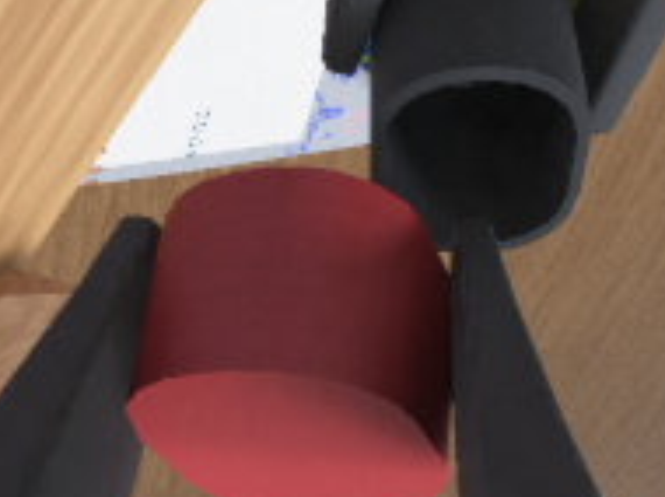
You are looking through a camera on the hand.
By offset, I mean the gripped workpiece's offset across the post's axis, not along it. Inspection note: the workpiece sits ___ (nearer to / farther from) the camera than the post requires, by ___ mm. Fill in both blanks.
Farther from, 12 mm
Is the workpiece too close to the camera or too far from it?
Too far
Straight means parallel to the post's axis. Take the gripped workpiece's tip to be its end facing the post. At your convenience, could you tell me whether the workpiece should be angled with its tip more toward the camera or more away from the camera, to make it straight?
Away
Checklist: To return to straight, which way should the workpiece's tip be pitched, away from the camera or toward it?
The tip should be pitched 2° away from the camera.
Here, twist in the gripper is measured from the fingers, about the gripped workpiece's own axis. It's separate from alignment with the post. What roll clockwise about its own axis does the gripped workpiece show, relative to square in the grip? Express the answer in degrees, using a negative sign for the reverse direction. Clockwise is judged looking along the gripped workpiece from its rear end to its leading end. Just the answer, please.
-18
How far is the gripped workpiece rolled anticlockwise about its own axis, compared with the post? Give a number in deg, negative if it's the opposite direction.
18
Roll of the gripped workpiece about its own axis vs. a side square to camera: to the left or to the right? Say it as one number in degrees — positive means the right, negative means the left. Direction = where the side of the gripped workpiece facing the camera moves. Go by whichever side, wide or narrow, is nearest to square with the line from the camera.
-24
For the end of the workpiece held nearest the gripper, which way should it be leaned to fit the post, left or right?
right
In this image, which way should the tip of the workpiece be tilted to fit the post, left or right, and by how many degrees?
Left, 3 degrees
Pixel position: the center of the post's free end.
[478, 169]
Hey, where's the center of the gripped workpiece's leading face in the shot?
[311, 264]
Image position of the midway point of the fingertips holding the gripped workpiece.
[306, 278]
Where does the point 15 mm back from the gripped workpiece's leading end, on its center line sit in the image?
[297, 392]
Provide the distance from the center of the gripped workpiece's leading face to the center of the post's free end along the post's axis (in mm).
3
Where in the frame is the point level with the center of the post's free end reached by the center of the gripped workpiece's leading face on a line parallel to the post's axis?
[312, 241]
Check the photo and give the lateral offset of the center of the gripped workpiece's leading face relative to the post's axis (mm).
20
